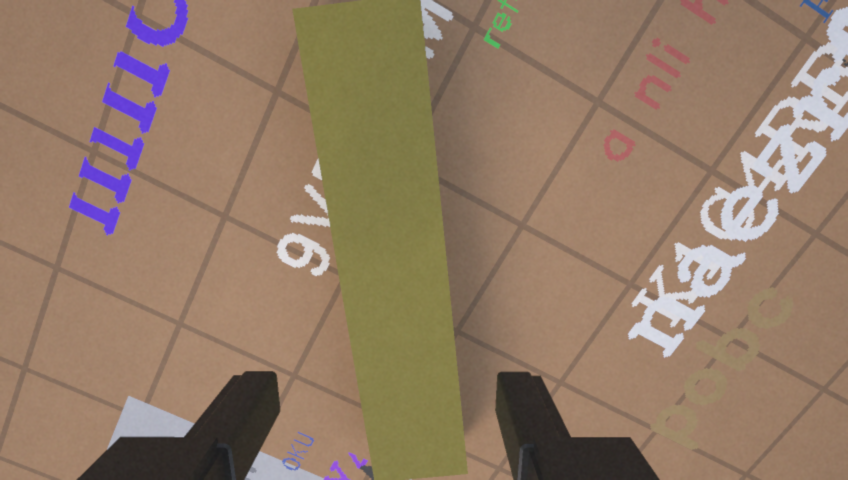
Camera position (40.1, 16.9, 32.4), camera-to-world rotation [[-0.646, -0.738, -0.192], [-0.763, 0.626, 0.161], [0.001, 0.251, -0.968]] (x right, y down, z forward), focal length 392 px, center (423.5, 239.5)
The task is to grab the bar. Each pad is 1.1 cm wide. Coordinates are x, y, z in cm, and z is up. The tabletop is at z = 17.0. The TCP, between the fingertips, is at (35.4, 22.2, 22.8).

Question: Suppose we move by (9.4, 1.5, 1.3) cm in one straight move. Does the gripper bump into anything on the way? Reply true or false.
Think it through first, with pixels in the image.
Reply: Path of the gripper's tip: (387, 392) to (30, 173)
Height above the table: 5.8 cm to 7.1 cm
Nothing is in the way.
Answer: false

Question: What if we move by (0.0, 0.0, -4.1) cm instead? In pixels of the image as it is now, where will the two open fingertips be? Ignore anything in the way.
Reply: (317, 324) and (476, 324)

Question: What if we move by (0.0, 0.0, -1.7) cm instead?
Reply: (297, 359) and (486, 360)
